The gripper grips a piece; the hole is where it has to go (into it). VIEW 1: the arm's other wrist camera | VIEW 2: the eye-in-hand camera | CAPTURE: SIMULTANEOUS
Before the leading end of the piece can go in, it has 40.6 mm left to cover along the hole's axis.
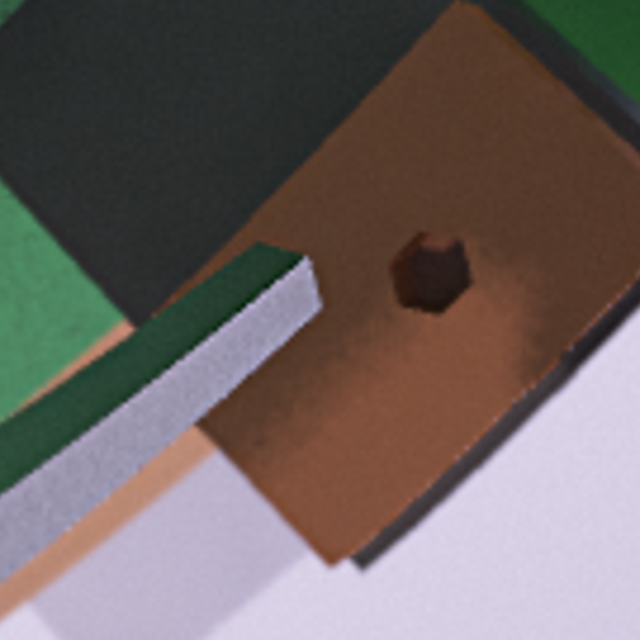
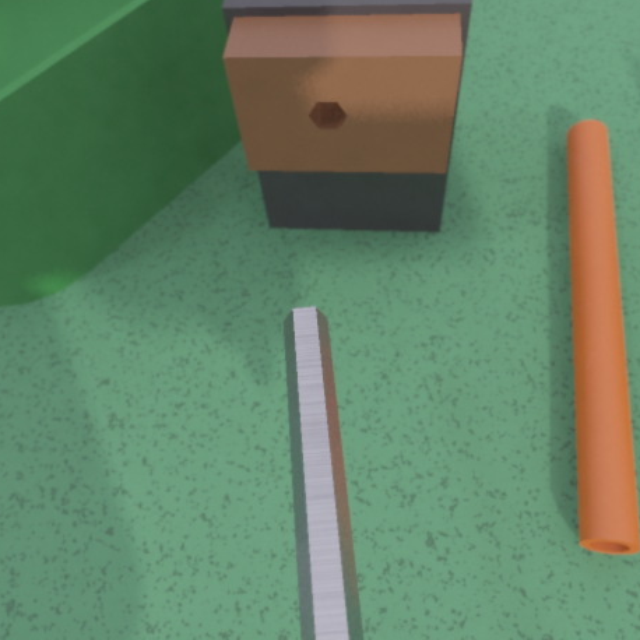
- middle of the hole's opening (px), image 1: (430, 273)
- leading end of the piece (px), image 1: (272, 290)
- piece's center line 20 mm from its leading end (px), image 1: (144, 394)
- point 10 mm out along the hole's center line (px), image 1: (403, 281)
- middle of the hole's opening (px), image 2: (328, 116)
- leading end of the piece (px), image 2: (305, 317)
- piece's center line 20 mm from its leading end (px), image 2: (315, 443)
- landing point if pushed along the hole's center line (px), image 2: (328, 124)
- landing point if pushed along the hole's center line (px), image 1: (413, 256)
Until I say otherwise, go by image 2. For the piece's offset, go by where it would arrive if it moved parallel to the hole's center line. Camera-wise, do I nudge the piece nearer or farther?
nearer
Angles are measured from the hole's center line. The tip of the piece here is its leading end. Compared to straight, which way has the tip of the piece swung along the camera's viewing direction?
Away from the camera
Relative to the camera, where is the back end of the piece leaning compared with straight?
Toward the camera
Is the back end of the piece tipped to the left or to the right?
right
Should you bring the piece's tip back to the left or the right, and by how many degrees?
The right, 9°
